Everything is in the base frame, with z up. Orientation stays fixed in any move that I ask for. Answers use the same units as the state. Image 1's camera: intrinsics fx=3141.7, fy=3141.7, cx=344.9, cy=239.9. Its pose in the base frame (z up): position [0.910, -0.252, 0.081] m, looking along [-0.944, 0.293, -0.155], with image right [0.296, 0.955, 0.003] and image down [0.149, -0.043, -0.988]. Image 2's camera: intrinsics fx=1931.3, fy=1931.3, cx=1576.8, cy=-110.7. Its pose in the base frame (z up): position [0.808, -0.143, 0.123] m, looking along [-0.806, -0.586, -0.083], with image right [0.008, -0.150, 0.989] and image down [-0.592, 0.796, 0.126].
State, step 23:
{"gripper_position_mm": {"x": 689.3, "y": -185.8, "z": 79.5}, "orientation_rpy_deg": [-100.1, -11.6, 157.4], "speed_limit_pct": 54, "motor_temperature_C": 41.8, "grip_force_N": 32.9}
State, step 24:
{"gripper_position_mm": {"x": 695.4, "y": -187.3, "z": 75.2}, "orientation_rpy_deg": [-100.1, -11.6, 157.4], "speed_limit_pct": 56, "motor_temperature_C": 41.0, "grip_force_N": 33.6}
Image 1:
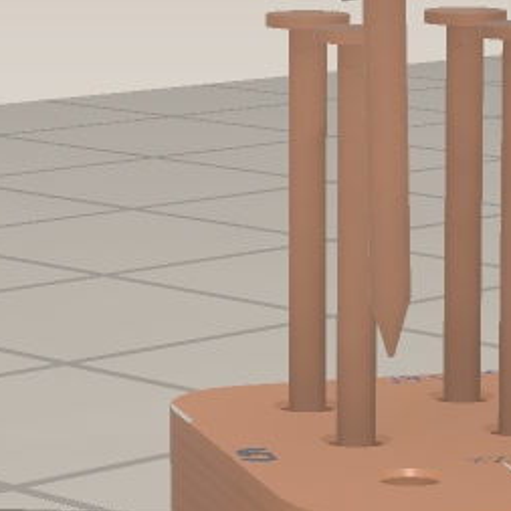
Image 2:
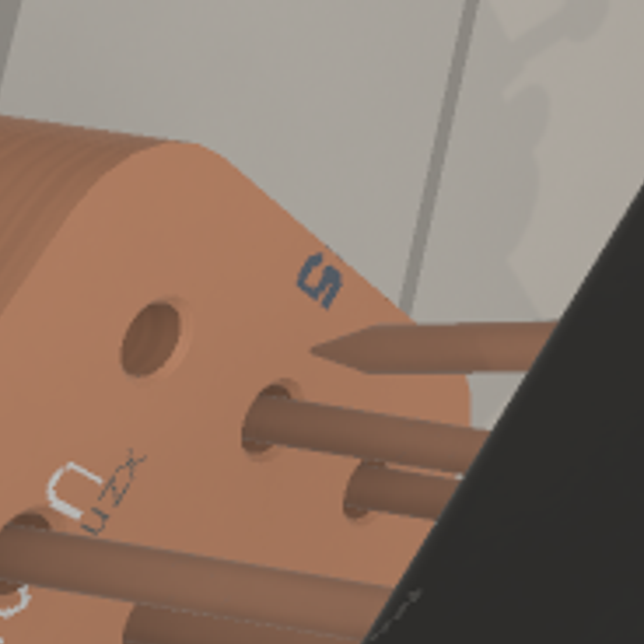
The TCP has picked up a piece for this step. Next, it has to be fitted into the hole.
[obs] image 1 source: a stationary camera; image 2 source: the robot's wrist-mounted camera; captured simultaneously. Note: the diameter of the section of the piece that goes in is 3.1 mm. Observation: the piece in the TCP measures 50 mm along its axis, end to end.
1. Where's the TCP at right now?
{"x": 695.4, "y": -187.3, "z": 75.2}
